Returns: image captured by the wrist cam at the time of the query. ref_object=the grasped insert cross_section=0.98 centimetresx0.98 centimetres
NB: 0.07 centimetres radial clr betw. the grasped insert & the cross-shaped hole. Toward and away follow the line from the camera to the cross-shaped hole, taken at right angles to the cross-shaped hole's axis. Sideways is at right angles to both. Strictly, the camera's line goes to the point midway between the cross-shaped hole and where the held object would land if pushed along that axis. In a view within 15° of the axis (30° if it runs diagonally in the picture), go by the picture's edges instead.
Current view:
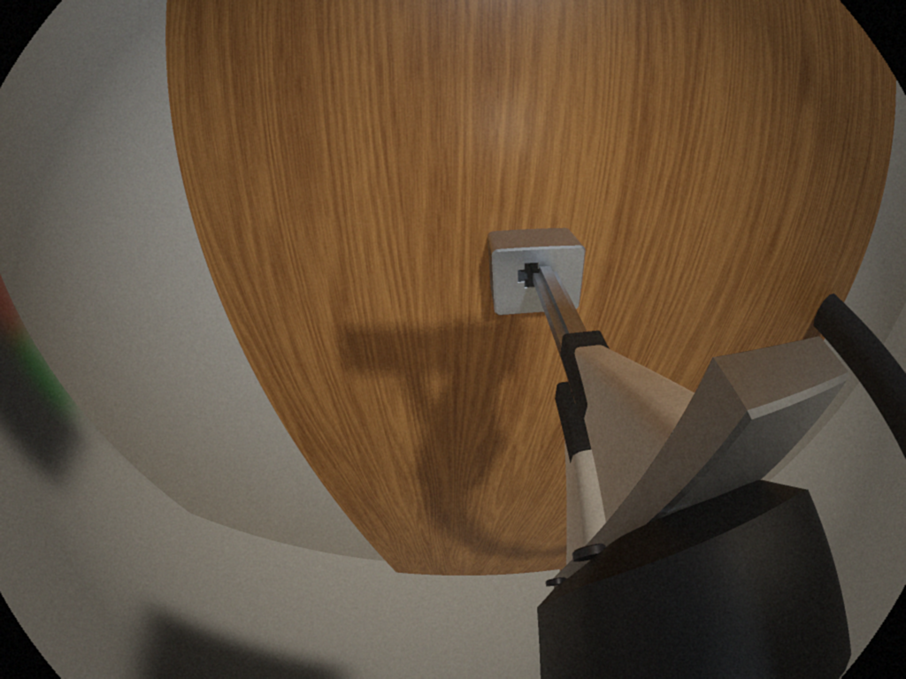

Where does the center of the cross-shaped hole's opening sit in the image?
(531, 275)

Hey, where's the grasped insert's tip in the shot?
(544, 277)

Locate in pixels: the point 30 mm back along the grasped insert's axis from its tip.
(564, 320)

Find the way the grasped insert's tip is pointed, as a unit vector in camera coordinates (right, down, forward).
[0.02, -0.64, 0.77]

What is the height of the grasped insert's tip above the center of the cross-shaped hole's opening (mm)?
2 mm

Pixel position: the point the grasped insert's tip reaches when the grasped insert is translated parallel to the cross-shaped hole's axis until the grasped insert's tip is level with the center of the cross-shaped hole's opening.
(543, 275)

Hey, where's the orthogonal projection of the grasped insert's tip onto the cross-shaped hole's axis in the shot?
(532, 277)

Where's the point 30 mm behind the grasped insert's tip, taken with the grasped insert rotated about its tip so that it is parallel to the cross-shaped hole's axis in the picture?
(564, 319)

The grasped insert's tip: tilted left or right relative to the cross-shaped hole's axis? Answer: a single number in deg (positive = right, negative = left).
0
